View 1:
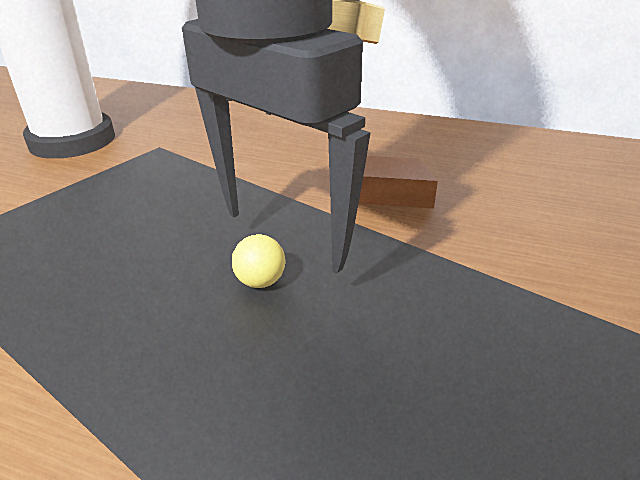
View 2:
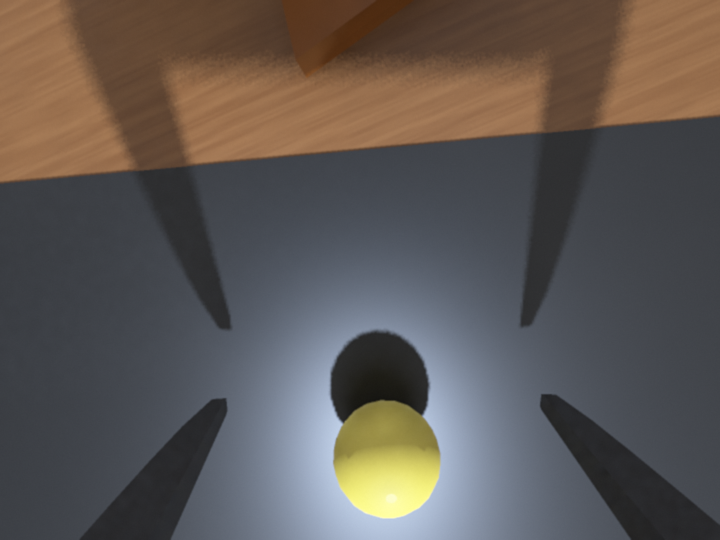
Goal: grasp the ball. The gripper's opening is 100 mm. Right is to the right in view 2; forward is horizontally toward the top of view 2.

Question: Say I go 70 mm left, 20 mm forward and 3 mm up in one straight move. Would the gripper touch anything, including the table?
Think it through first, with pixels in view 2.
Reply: Path of the gripper's tip: (384, 402) to (151, 352)
Height above the table: 22 mm to 25 mm
Nothing is in the way.
Answer: No
